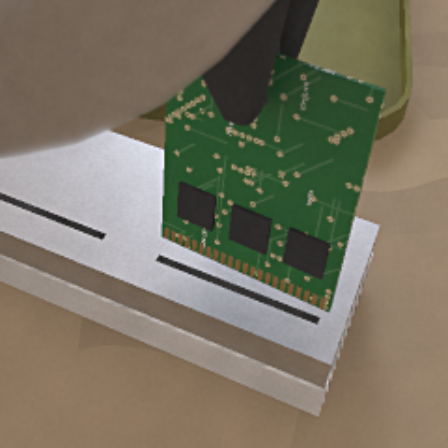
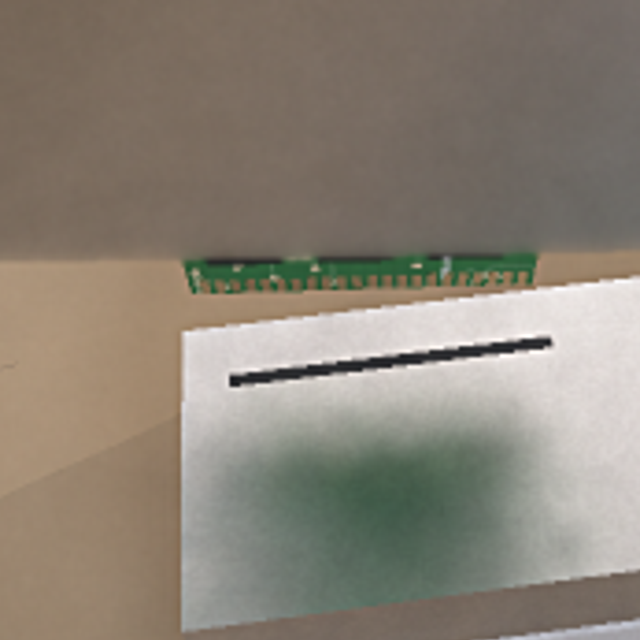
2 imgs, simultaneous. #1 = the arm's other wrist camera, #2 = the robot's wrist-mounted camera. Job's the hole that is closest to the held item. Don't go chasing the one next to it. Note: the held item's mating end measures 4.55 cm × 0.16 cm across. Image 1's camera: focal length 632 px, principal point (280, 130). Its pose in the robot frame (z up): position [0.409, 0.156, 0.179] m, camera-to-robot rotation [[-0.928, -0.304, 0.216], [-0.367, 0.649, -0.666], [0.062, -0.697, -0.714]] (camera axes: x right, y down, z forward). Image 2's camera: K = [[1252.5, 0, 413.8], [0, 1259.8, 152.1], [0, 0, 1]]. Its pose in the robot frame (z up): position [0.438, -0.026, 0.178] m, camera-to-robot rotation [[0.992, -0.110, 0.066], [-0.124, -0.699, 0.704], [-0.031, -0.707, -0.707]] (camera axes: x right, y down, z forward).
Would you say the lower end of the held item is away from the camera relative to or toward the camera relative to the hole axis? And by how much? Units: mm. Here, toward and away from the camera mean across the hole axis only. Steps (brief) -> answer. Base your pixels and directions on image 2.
Image 2: lower end at (363, 284), hole at (392, 361)
Image 1: lower end at (242, 271), hole at (235, 288)
Let g be the gap along the axis, d the offset away from image 2's camera, and s the offset to the right in image 2
s ≈ -3.1 mm
In image 2 it looks 10.4 mm out along the axis: 0.58 g + 0.81 d + 0.01 s = 10.4
In image 1 it looks 3.9 mm out along the axis: 0.5 g - 0.78 d + 0.37 s = 3.9
Solving: g = 14.3 mm, d = 2.7 mm
Answer: away, 2.7 mm
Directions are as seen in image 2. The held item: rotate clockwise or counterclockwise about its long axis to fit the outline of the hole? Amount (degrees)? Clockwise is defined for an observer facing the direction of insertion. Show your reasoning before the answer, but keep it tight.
Across its lower end, its midline runs from (195, 289) to (528, 279)
Matched to the hole, that would run from (195, 302) to (527, 266)
So it's rolled about 5° clockwise
Answer: counterclockwise, 5°
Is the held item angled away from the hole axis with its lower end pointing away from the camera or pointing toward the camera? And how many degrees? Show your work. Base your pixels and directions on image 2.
Lower end at (363, 284)
10 mm back along its center line: (361, 249)
If it were straight, that would be at (358, 235)
The difference has a component of 13.1 px toward the camera
At about 5.92 px/mm, that's 13.1 / 5.92 = 2.2 mm
Its back end leans asin(2.2 / 10) = 13° that way, so its lower end points away from the camera
Answer: away, 13°
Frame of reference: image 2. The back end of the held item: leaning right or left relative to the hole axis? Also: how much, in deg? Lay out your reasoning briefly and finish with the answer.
Lower end at (363, 284)
10 mm back along its center line: (361, 249)
If it were straight, that would be at (358, 235)
The difference has a component of 1.9 px right
At about 7.81 px/mm, that's 1.9 / 7.81 = 0.2 mm
Its back end leans asin(0.2 / 10) = 1° that way, so its lower end points left
Answer: right, 1°
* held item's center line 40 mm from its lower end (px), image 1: (261, 134)
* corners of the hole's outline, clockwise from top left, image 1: (159, 254), (320, 317), (317, 324), (155, 260)
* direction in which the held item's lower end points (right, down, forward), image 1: [-0.13, 0.83, 0.54]
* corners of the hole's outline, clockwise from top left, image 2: (228, 375), (551, 335), (554, 347), (228, 387)
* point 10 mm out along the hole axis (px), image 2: (388, 317)
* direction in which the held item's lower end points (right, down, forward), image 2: [-0.01, 0.54, 0.84]
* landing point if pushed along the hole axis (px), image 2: (369, 347)
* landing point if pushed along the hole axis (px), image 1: (241, 301)
